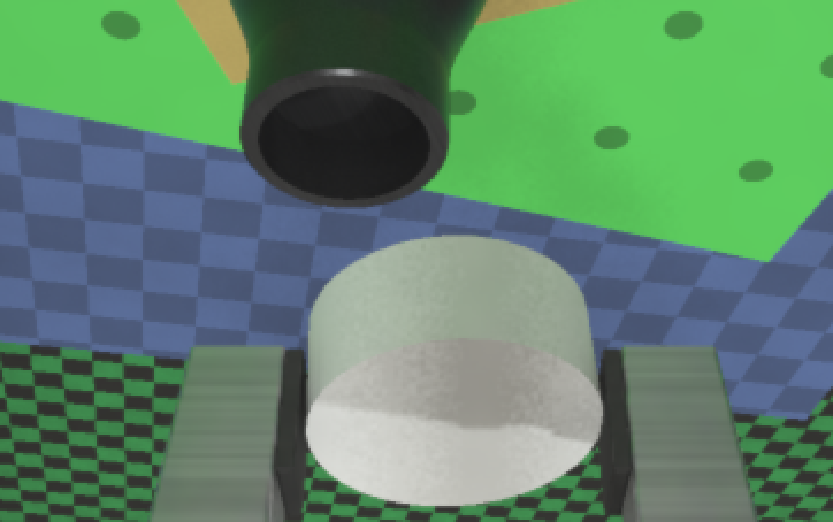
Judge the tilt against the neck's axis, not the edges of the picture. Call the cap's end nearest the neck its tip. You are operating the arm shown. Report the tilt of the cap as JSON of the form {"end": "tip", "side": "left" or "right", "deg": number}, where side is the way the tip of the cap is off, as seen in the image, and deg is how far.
{"end": "tip", "side": "left", "deg": 3}
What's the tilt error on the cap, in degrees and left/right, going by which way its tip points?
3° left
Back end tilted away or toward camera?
toward
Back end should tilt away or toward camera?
away
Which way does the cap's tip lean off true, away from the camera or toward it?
Away
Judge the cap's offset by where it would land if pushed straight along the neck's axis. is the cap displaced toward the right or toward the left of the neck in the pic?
toward the right
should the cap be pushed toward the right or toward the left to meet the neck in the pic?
toward the left
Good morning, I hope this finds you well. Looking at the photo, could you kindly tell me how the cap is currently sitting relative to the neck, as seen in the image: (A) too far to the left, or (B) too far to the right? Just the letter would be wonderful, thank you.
B
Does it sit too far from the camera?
No.
